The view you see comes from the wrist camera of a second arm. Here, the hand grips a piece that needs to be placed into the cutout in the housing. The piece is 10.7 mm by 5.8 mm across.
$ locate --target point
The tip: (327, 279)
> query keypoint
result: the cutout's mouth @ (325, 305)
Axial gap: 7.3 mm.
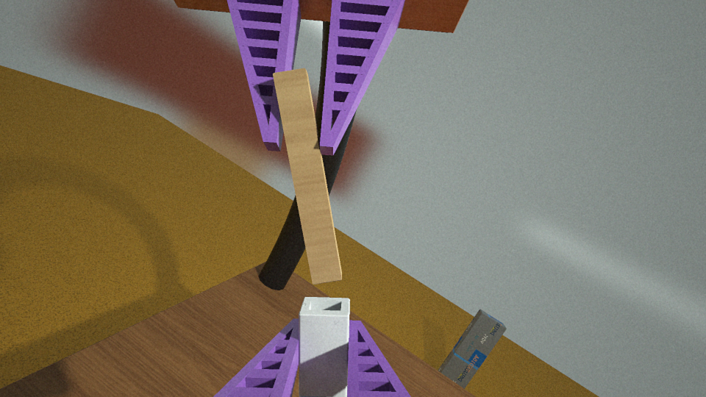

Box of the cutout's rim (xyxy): [308, 300, 341, 310]
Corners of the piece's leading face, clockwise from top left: (315, 278), (341, 274), (340, 280), (313, 284)
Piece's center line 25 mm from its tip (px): (316, 214)
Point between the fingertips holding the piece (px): (299, 148)
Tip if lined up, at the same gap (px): (325, 286)
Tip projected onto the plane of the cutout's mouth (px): (327, 297)
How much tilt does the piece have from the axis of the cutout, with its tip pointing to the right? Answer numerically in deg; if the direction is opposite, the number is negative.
10.6
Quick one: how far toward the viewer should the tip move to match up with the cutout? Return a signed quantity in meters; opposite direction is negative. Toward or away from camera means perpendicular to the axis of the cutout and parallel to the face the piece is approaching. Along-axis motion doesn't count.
0.0055
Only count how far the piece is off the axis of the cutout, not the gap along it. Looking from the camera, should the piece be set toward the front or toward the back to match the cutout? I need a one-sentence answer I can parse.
It should be set toward the front.
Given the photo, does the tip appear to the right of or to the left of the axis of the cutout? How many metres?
Right, 0.0007 m
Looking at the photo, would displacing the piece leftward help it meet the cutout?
Yes
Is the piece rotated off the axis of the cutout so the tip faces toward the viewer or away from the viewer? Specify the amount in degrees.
Toward, 1.3°
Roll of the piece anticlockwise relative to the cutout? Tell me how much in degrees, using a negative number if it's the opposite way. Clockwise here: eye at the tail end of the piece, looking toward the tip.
1.7
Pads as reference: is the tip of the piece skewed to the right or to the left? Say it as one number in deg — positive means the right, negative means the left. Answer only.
13.2
